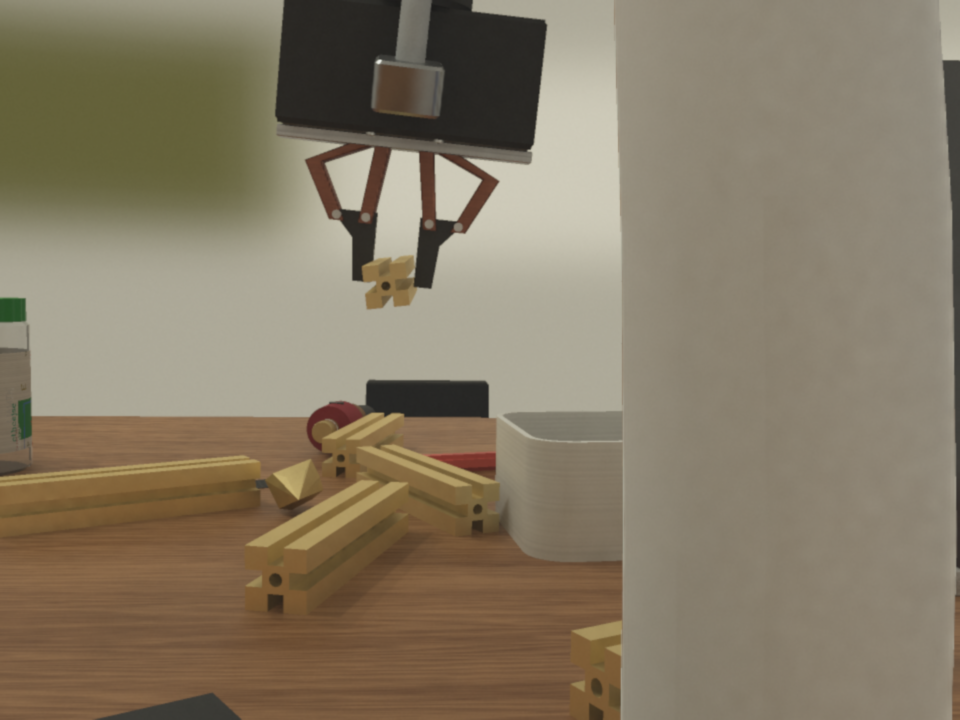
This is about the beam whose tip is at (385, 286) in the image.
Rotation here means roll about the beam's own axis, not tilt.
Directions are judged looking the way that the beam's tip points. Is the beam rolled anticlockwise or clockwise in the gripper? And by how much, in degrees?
clockwise, 12 degrees
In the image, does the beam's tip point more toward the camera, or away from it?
toward
